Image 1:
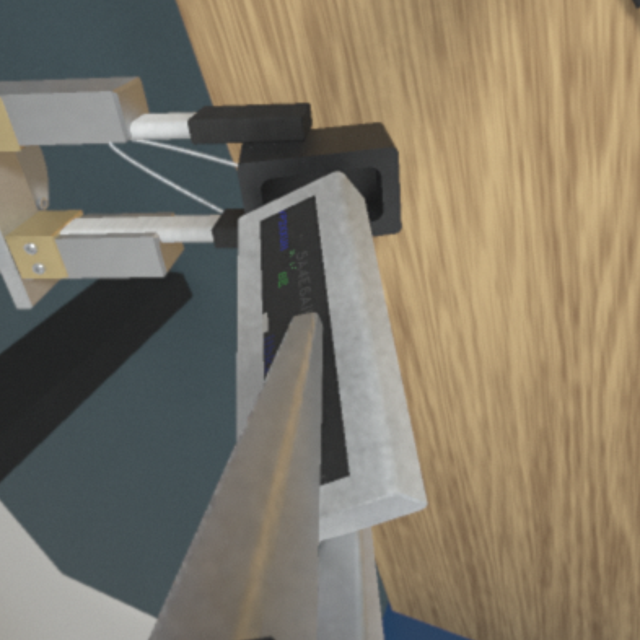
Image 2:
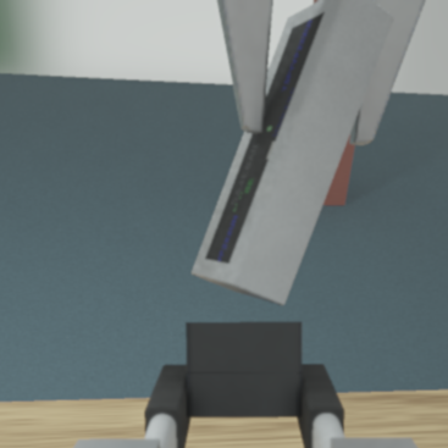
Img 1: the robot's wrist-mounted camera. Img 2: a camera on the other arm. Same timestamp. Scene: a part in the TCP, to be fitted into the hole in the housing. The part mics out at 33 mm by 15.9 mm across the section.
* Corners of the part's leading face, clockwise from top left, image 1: (234, 218), (339, 168), (367, 201), (268, 247)

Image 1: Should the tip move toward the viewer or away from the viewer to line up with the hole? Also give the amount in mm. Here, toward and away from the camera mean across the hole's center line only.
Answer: 2 mm away

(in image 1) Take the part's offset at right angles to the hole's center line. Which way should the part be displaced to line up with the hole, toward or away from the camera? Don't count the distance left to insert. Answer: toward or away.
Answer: away

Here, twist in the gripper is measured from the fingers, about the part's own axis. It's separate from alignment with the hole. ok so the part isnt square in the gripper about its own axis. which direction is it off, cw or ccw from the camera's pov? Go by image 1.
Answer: ccw

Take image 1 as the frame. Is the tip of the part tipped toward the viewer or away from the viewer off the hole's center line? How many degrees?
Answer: 21° toward

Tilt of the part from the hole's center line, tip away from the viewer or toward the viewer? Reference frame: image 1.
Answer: Toward
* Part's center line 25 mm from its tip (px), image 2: (267, 203)
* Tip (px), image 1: (302, 210)
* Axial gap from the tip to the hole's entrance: 9 mm

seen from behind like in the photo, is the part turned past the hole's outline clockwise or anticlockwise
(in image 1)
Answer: anticlockwise

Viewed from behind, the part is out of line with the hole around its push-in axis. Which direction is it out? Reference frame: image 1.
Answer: Counterclockwise
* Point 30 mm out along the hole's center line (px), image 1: (333, 253)
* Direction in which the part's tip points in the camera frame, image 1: [-0.19, -0.72, 0.67]
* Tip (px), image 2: (234, 289)
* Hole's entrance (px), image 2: (243, 322)
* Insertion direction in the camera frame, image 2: [0.00, 1.00, 0.04]
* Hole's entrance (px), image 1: (324, 200)
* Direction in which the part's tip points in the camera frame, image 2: [-0.36, 0.93, 0.04]
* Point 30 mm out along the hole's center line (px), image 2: (243, 216)
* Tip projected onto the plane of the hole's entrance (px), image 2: (234, 322)
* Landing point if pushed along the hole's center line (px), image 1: (300, 196)
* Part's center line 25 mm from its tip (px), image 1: (309, 285)

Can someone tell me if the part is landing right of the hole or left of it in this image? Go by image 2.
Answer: It's landing left of it.
